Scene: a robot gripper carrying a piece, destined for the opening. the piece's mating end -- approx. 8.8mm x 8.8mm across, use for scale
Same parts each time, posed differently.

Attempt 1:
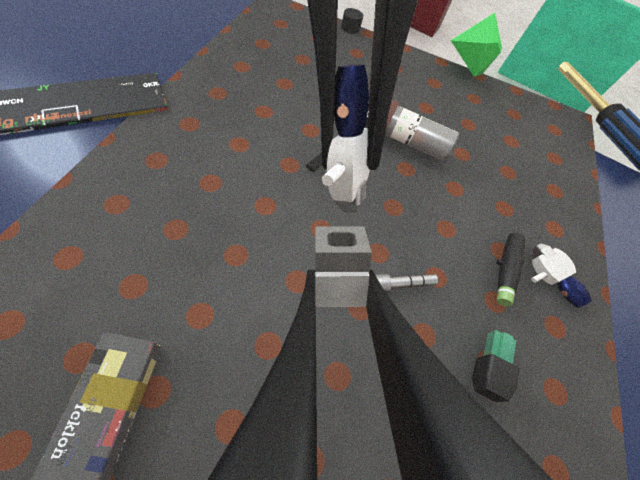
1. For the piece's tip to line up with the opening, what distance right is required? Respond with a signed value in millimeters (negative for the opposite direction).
-2.4

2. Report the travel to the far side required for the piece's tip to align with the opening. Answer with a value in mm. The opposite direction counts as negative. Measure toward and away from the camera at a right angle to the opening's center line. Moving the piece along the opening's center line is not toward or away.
-2.7
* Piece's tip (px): (350, 209)
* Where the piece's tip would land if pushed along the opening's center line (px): (348, 235)

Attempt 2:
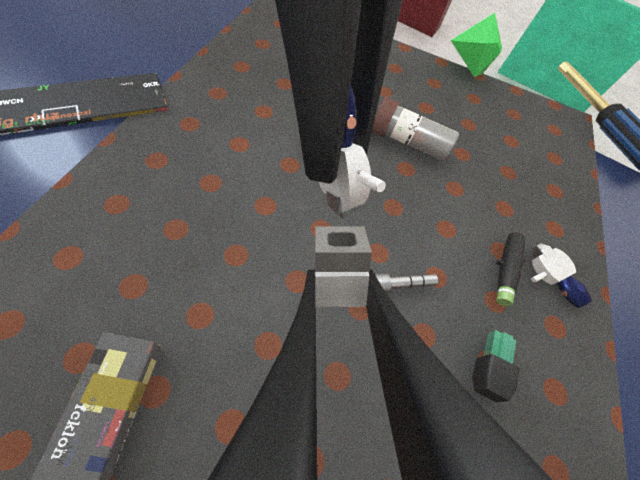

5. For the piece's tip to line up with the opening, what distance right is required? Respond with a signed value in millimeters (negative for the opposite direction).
-0.5

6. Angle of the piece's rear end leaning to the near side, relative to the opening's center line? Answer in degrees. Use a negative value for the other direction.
4

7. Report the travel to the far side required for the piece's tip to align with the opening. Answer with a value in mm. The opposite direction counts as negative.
-5.3
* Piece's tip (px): (344, 214)
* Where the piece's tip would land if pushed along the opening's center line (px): (343, 231)

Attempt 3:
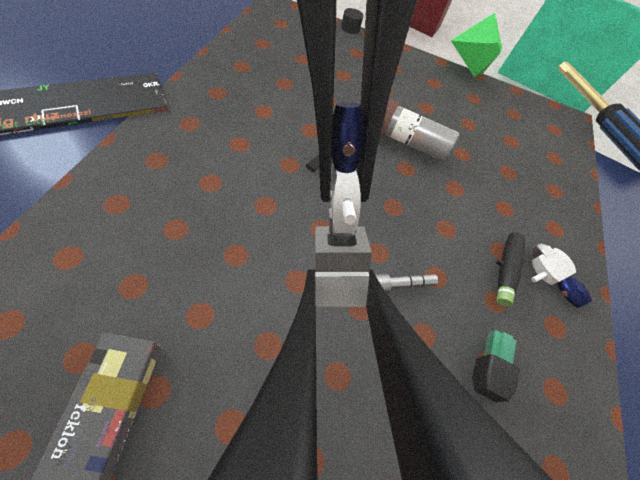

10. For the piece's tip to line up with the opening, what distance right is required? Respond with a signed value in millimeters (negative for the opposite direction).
0.0

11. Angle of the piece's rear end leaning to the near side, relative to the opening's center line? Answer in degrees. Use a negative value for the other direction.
0

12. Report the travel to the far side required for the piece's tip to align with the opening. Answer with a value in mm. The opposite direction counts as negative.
0.0
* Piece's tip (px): (341, 238)
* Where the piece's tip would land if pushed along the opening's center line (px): (341, 238)

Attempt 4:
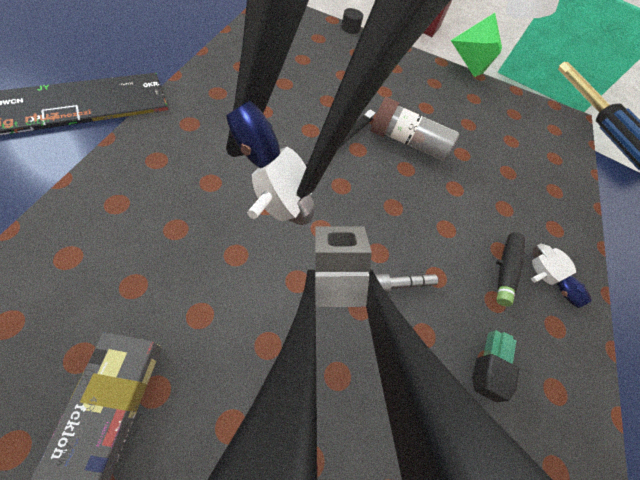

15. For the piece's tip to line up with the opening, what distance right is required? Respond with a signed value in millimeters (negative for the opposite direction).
12.1

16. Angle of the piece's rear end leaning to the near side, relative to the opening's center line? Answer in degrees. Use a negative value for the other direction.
1

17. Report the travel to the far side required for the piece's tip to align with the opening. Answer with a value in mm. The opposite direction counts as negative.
-7.1
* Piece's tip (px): (306, 220)
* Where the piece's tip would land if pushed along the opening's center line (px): (307, 228)

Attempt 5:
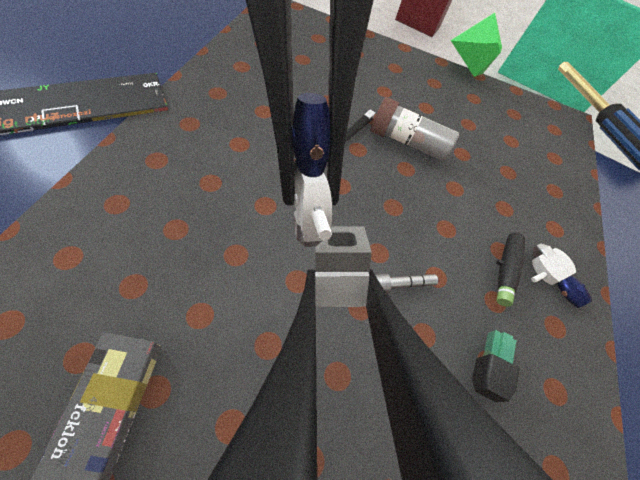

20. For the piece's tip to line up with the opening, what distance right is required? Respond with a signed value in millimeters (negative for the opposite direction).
10.3

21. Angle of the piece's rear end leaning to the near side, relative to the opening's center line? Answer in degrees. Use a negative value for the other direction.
6

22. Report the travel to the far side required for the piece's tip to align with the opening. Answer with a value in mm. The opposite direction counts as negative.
9.0
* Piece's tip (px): (309, 242)
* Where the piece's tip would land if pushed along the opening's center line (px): (309, 252)

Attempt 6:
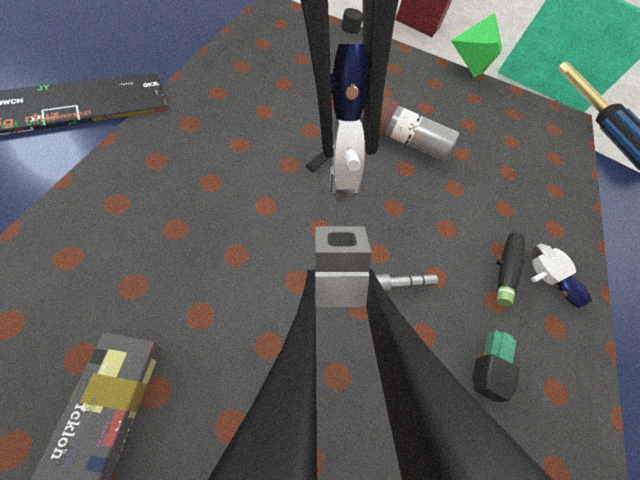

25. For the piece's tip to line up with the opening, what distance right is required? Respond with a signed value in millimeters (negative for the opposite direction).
-0.1

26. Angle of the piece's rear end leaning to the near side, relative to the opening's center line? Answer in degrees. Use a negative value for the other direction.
0

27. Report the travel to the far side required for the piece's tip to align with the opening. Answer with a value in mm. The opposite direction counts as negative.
-0.1
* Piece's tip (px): (343, 199)
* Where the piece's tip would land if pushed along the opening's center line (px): (341, 238)

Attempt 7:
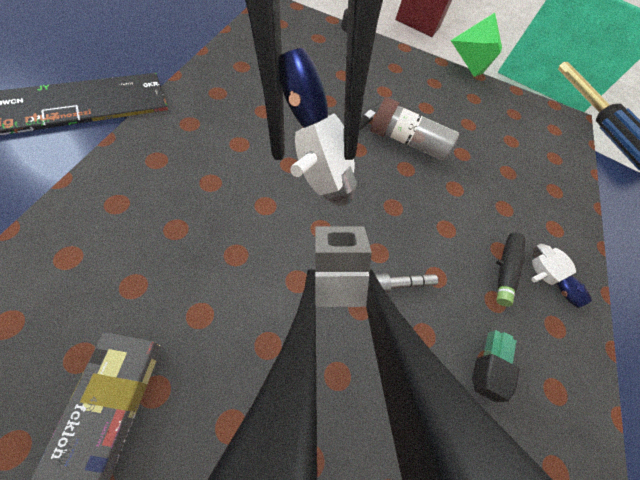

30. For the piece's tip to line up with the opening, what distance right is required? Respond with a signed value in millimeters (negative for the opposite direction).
-0.5

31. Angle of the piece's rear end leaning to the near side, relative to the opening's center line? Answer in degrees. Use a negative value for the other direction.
-5

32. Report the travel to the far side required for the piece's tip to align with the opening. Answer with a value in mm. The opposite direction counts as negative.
4.7
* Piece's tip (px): (345, 202)
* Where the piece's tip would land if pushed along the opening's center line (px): (342, 245)

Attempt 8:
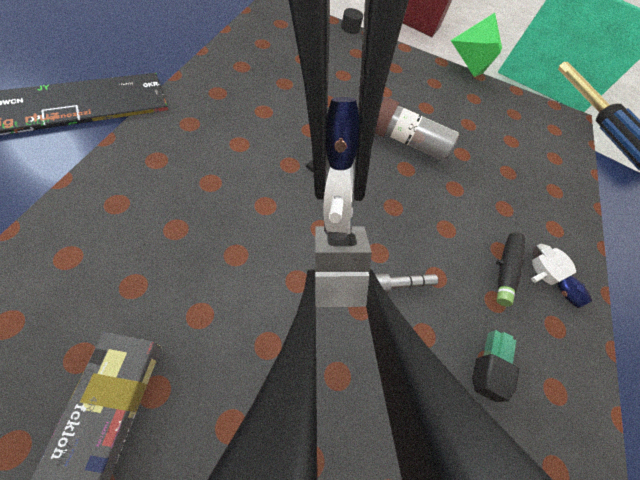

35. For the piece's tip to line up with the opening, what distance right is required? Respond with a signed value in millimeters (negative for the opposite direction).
1.3

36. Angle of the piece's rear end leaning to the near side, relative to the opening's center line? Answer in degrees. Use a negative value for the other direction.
0

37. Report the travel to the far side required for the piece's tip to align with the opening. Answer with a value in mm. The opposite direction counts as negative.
2.4
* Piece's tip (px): (337, 237)
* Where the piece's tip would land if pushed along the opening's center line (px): (337, 242)
